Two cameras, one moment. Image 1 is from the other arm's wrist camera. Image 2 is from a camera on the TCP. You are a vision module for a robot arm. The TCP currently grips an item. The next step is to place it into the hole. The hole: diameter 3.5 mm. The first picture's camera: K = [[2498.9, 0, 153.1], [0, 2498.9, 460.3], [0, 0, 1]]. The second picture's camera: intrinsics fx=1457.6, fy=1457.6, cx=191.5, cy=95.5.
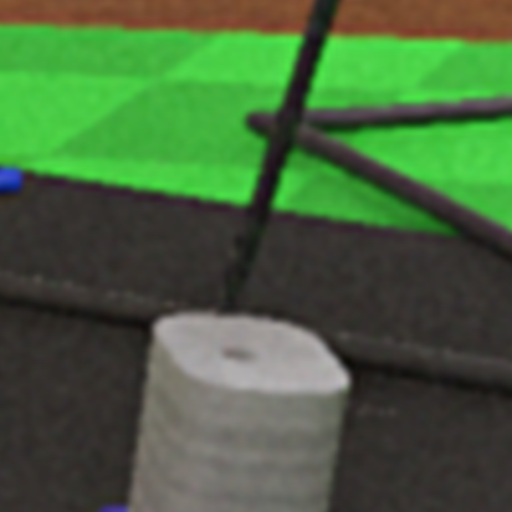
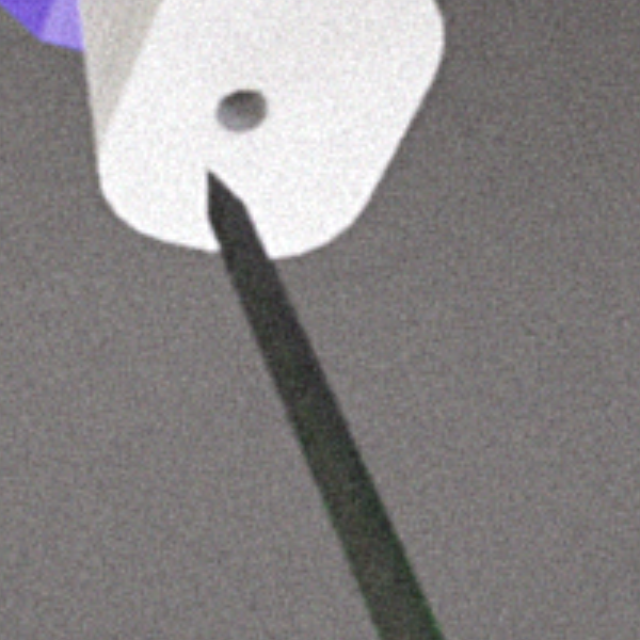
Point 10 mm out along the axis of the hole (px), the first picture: (254, 262)
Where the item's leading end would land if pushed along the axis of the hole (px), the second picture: (196, 122)
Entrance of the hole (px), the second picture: (243, 114)

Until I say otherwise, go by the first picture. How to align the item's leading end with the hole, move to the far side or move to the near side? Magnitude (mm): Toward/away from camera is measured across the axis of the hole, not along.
Far side, 2 mm

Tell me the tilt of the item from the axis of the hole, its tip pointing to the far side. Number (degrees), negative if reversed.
-2

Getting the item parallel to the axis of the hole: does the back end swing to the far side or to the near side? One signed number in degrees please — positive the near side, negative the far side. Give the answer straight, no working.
2
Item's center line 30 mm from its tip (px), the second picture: (398, 607)
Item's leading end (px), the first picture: (225, 312)
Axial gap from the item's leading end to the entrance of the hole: 5 mm
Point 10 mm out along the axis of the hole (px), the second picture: (272, 214)
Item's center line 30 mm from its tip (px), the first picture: (316, 32)
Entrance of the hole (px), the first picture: (239, 354)
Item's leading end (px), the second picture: (207, 169)
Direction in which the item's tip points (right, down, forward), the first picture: [-0.29, 0.90, 0.33]

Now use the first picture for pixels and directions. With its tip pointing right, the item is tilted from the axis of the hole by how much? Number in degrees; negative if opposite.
-9
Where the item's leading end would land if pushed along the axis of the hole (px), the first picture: (218, 357)

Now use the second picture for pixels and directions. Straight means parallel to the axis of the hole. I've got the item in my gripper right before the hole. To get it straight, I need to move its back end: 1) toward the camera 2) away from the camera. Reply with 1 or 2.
1

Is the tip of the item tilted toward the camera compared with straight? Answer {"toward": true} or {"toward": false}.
{"toward": true}
